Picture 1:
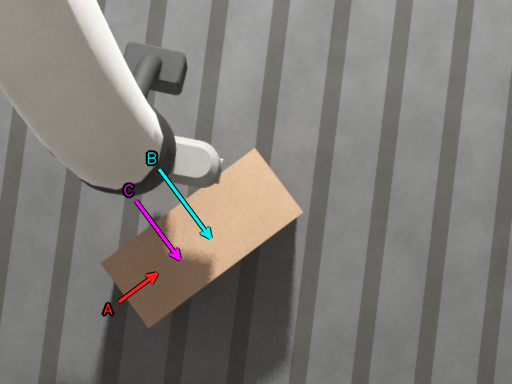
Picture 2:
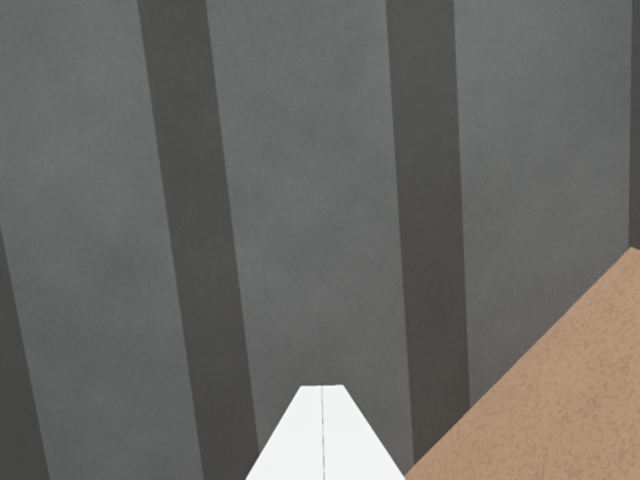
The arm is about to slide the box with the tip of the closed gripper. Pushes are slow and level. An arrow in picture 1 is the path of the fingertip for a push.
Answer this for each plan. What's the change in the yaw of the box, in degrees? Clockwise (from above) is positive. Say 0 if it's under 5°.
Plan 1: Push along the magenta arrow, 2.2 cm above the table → -31
